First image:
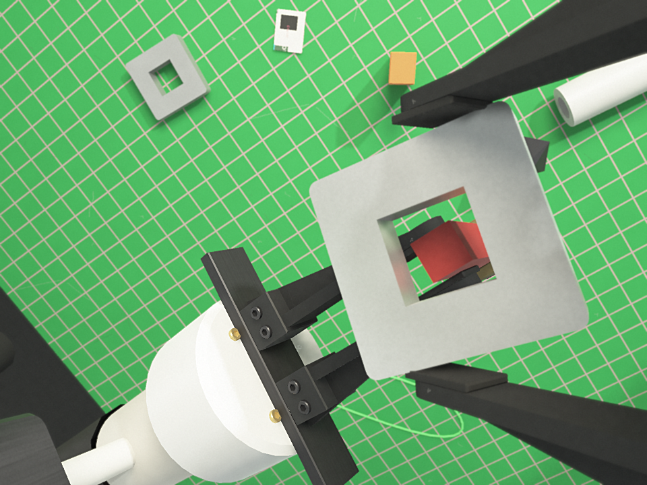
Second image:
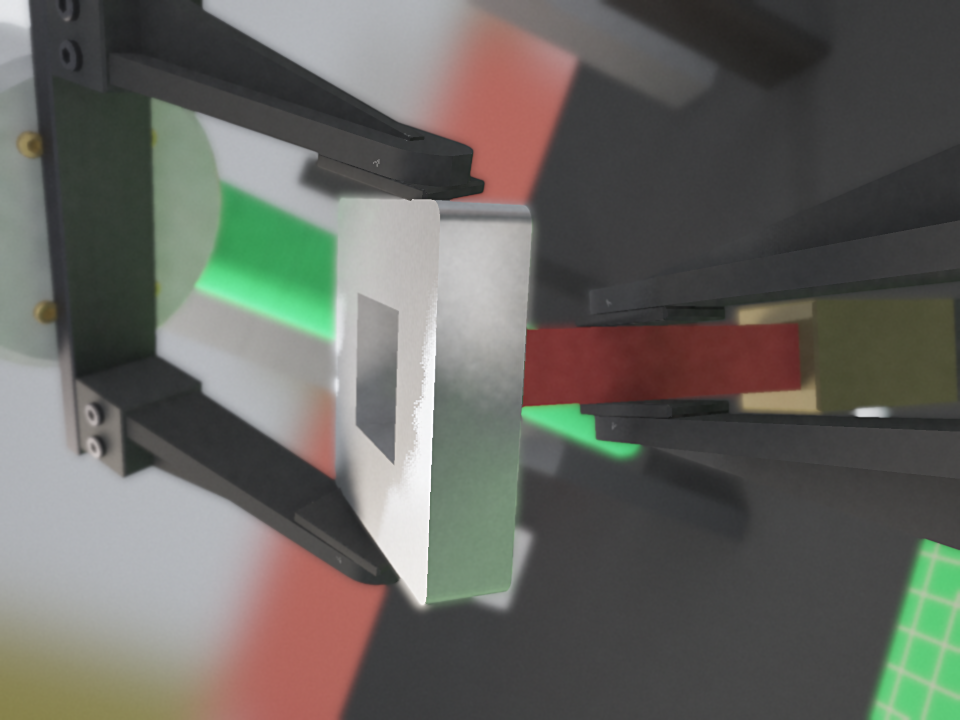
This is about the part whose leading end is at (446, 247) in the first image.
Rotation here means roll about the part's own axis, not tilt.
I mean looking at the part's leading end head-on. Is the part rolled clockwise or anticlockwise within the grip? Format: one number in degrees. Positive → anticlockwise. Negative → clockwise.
-16
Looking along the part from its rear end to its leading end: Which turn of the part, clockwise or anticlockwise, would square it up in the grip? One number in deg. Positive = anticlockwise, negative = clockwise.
-16
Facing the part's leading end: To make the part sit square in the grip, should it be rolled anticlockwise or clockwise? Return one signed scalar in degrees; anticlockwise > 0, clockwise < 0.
16
